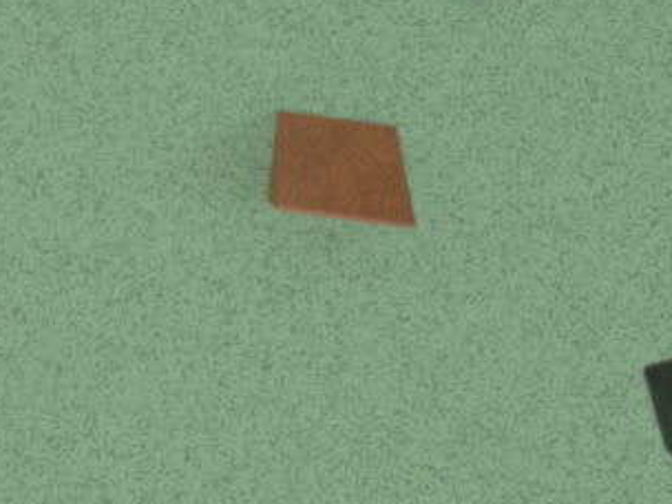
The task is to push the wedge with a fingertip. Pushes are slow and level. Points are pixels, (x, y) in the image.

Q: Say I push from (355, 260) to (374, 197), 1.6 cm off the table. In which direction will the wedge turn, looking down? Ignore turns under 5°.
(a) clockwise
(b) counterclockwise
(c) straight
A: b
